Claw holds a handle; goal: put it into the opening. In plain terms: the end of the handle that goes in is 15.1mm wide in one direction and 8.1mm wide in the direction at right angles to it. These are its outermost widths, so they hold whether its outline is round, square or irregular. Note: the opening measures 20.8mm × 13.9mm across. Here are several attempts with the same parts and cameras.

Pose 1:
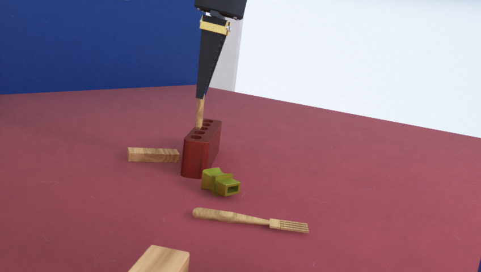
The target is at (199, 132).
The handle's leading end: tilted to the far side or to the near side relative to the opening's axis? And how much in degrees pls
3° to the far side
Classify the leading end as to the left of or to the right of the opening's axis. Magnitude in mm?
2.2 mm left
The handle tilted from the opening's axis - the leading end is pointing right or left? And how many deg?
1° right
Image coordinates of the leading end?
(198, 128)
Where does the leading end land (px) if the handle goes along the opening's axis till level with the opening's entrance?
(197, 134)

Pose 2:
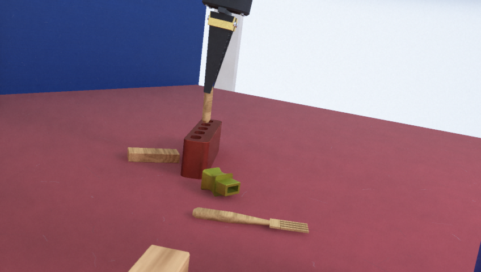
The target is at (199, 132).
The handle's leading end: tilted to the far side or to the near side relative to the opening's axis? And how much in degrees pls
5° to the far side
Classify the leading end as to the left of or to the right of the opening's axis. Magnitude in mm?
7.0 mm right
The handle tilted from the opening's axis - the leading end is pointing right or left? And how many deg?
1° right
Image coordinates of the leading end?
(205, 122)
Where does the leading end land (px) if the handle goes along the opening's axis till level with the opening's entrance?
(204, 132)

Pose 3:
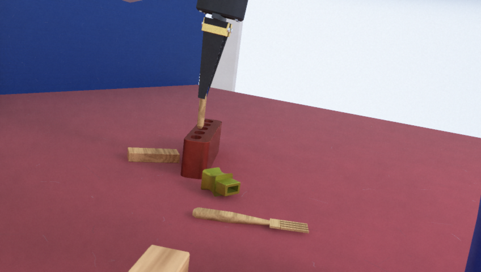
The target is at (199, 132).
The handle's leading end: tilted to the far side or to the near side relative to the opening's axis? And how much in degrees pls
0°
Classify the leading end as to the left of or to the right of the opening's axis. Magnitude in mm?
0.0 mm
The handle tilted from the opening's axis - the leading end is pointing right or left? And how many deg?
0°
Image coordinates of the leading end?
(200, 128)
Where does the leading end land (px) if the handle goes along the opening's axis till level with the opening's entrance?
(199, 132)

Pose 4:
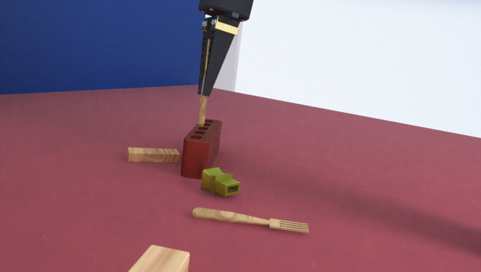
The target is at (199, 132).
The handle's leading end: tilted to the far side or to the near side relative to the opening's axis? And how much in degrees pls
0°
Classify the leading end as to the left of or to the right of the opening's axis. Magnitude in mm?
0.8 mm right
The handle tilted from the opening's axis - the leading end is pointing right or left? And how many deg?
0°
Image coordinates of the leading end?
(200, 125)
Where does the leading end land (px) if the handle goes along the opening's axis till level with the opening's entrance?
(200, 132)

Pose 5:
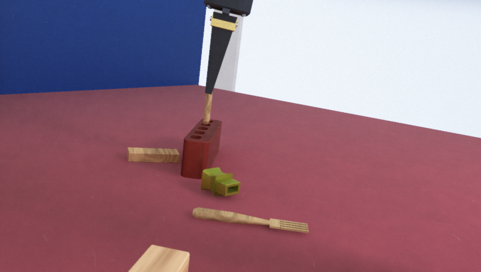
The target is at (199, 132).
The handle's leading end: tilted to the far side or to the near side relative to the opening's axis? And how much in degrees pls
0°
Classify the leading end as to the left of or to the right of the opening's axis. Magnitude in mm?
7.4 mm right
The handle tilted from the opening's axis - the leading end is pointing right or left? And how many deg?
0°
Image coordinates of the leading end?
(206, 123)
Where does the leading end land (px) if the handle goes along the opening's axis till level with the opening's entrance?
(205, 133)

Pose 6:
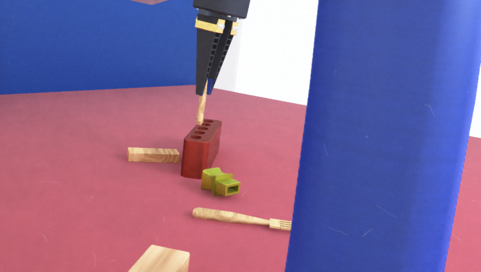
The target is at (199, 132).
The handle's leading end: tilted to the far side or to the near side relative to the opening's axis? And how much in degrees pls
19° to the near side
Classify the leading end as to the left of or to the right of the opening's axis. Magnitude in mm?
2.0 mm left
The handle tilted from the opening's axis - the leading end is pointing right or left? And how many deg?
2° left
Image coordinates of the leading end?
(198, 125)
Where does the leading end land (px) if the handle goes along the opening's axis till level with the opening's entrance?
(197, 133)
